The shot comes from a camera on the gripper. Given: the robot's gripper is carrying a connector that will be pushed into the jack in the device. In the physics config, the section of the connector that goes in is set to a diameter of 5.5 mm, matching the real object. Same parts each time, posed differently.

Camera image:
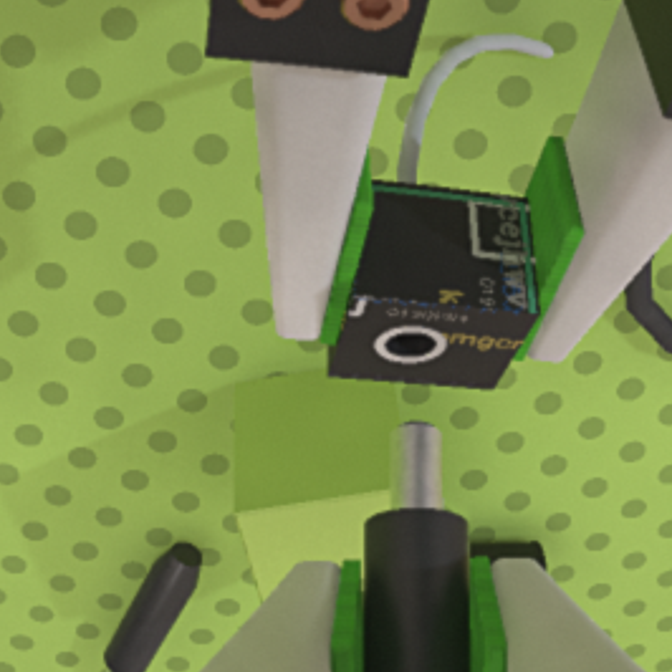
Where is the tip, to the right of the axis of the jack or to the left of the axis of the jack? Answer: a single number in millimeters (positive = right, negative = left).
0.2

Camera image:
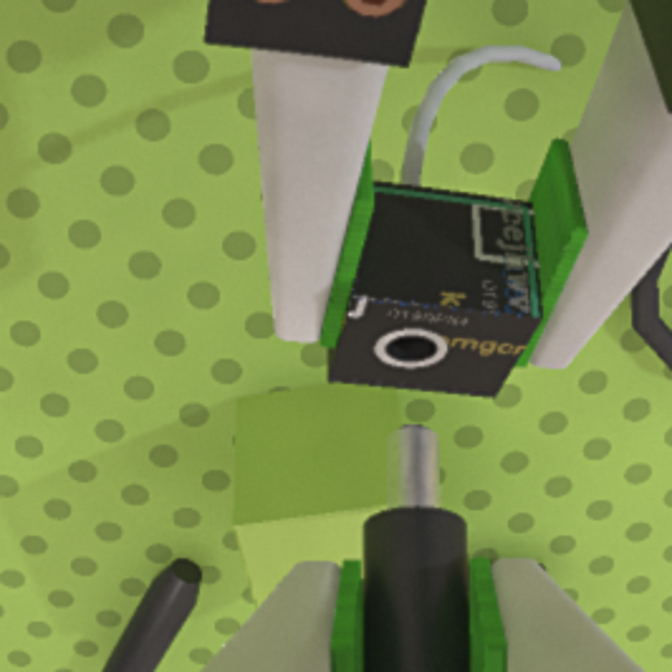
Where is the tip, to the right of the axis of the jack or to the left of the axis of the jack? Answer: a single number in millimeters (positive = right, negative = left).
0.0

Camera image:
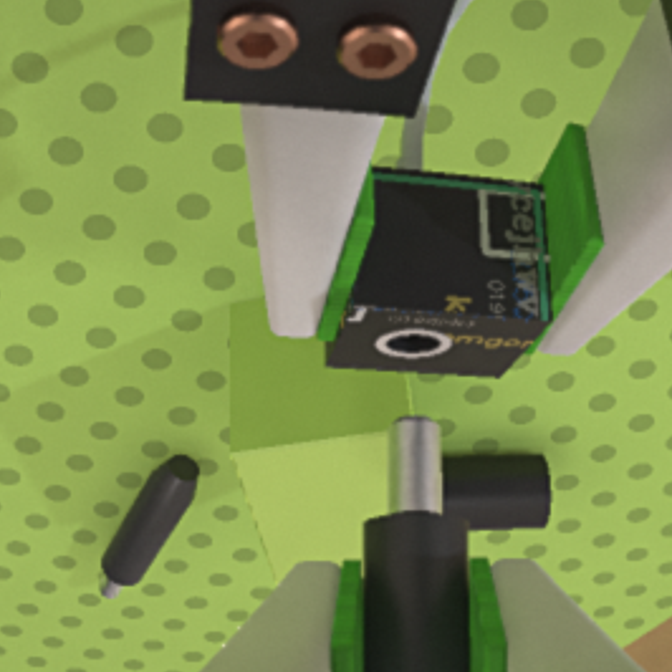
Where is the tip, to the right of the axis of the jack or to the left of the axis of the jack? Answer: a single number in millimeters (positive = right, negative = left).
-0.1

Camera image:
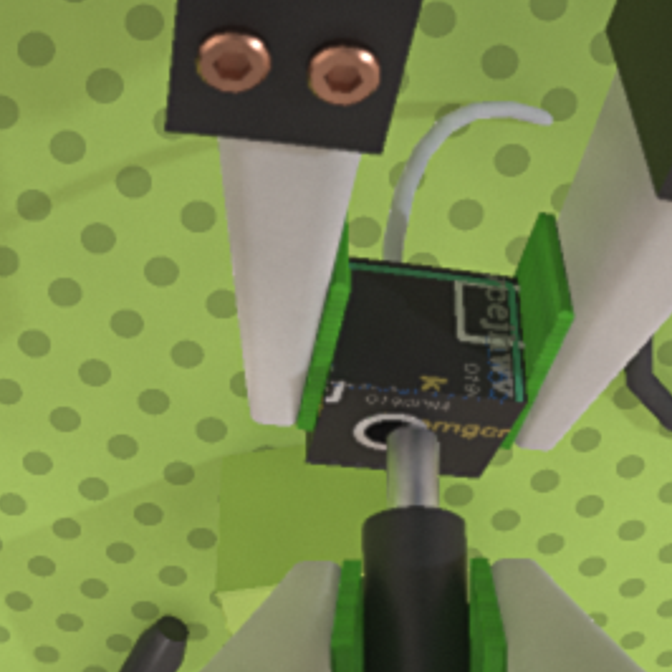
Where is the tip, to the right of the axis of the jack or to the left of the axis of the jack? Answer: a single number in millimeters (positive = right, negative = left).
2.2

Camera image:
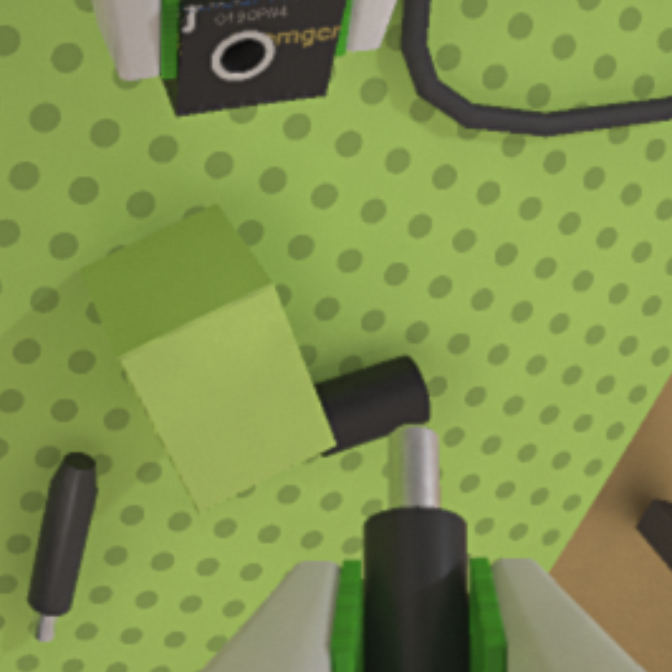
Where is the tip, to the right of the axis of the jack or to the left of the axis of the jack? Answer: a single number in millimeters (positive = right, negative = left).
0.3

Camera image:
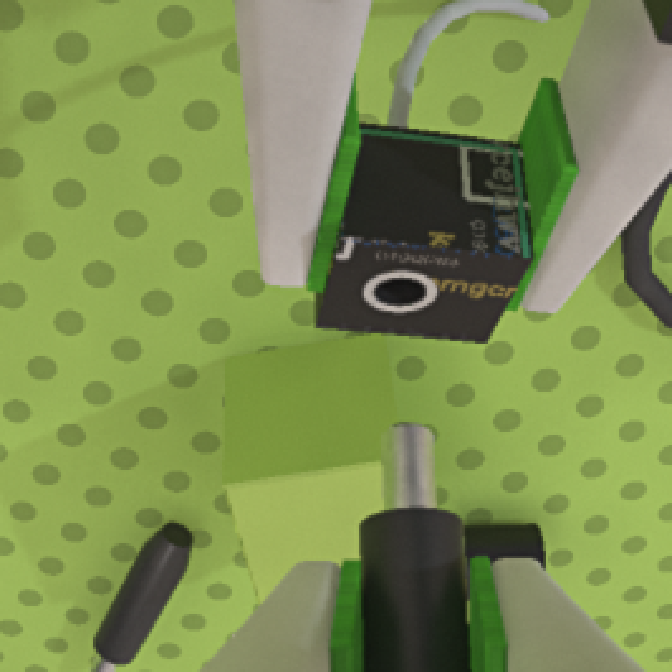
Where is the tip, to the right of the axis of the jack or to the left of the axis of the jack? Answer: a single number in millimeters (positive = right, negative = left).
0.2
